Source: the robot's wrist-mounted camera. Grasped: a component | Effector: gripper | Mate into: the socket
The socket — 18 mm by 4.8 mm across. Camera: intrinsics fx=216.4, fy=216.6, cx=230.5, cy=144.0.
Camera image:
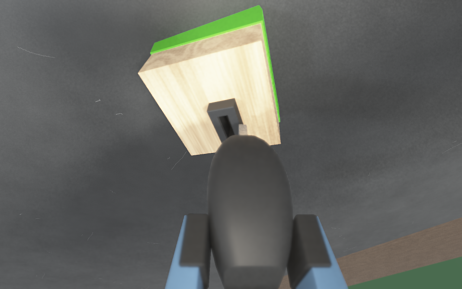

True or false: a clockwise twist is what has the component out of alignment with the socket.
True
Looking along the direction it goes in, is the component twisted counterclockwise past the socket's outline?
No.
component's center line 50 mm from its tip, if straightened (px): (234, 225)
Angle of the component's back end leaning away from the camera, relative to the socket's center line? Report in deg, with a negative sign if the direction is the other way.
-10.1
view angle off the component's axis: 35.8°
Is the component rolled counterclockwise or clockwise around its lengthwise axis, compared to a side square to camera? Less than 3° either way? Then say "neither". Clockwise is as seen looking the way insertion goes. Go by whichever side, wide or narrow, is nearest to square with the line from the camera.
clockwise
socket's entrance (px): (227, 128)
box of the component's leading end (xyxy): [237, 124, 246, 148]
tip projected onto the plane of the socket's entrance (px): (242, 132)
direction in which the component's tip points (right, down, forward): [0.00, -0.61, 0.79]
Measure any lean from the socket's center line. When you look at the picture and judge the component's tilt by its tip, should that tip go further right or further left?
The tip should go further right.
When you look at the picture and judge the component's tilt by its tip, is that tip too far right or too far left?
The tip is too far left.
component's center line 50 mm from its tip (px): (247, 214)
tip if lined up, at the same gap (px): (227, 133)
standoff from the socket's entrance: 3.9 mm
